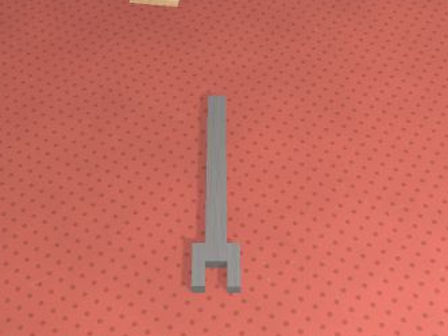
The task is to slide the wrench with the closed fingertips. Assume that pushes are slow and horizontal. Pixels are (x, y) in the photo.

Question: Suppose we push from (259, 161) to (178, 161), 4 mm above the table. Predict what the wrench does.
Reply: It slides, and turns counterclockwise by about 30° (seen from above).
